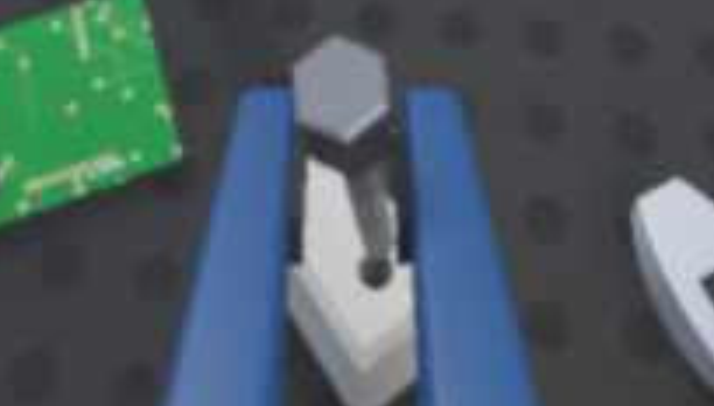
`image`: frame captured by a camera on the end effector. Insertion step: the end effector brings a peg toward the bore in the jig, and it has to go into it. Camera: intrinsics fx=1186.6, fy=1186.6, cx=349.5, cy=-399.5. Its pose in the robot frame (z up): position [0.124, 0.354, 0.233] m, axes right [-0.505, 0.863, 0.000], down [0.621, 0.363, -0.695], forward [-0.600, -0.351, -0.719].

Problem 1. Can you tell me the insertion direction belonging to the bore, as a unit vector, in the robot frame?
[0.00, 0.00, -1.00]
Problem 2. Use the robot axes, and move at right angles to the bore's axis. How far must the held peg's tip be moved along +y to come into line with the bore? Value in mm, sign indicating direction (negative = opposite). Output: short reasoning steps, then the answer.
Move right ≈ 0.0 mm, along [-0.50, 0.86, 0.00]
Move toward the bottom of the picture ≈ -2.1 mm, along [0.86, 0.50, 0.00]
y: 0.0 × 0.86 + -2.1 × 0.5 = -1.0 mm
Answer: -1.0
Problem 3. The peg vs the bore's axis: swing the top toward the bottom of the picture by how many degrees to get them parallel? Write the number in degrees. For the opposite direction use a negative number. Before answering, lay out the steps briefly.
Tip at (378, 241)
50 mm back along its center line: (347, 116)
If it were straight, that would be at (387, 91)
The difference has a component of 24.4 px toward the bottom of the picture
At about 9.98 px/mm, that's 24.4 / 9.98 = 2.4 mm
Its top leans asin(2.4 / 50) = 3° that way, so its tip points toward the top of the picture
Answer: -3
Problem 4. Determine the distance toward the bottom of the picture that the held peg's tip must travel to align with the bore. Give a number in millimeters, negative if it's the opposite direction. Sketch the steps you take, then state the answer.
Tip at (378, 241), bore at (375, 269)
Gap along the axis ≈ 21.1 mm
Pushed straight in, it lands at (376, 285)
Its miss has a component of 16.2 px toward the bottom of the picture
Scale that way ≈ 7.65 px/mm
Offset = 16.2 / 7.65 = 2.1 mm
Answer: -2.1
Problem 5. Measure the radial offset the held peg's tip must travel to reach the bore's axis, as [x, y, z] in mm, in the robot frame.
[-1.8, -1.1, 0.0]
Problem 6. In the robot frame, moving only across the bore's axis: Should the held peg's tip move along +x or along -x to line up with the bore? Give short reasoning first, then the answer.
Move right ≈ 0.0 mm, along [-0.50, 0.86, 0.00]
Move toward the bottom of the picture ≈ -2.1 mm, along [0.86, 0.50, 0.00]
x: 0.0 × -0.5 + -2.1 × 0.86 = -1.8 mm
Answer: -x
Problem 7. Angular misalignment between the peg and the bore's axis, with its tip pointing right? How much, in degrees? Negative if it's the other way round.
5
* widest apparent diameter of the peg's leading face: 37 px
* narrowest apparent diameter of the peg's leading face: 33 px
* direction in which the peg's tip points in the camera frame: [0.08, 0.66, 0.75]
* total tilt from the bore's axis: 5°
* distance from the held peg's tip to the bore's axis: 2.1 mm
